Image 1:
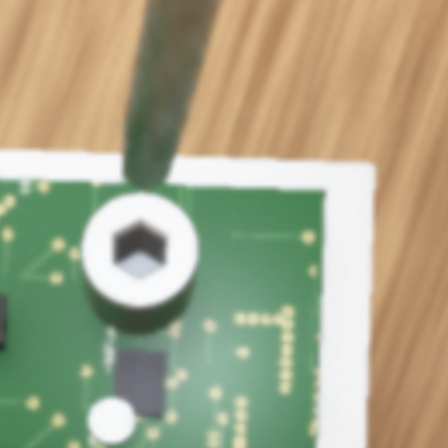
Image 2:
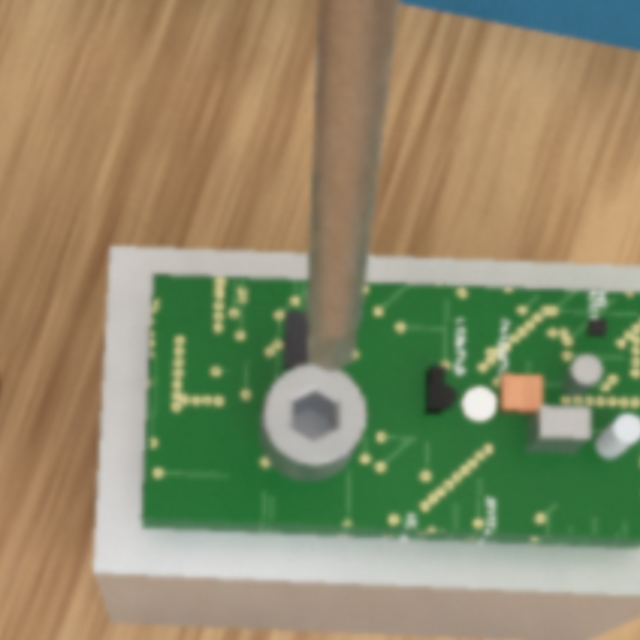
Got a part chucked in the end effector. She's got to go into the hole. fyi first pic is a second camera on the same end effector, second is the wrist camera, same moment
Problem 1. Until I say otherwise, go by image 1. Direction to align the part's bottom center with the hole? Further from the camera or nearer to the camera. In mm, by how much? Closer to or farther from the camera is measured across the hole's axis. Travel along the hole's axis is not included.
0.8 mm further
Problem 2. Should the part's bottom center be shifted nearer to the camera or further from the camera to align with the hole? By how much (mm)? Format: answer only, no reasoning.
0.8 mm further
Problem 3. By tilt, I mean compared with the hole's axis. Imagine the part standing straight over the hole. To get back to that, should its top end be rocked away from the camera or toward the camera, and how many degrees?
Away from the camera, 7 degrees.
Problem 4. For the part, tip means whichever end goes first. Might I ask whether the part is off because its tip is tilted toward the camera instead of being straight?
No
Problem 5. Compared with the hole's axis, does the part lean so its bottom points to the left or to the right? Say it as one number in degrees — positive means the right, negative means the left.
-5
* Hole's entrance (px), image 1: [139, 248]
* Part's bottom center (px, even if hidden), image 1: [145, 164]
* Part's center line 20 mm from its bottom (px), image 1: [162, 89]
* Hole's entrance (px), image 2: [314, 412]
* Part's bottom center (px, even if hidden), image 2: [330, 351]
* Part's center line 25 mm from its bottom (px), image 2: [339, 248]
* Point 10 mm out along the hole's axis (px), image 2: [322, 390]
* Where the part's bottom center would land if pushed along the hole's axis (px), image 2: [312, 408]
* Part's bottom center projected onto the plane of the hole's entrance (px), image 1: [142, 253]
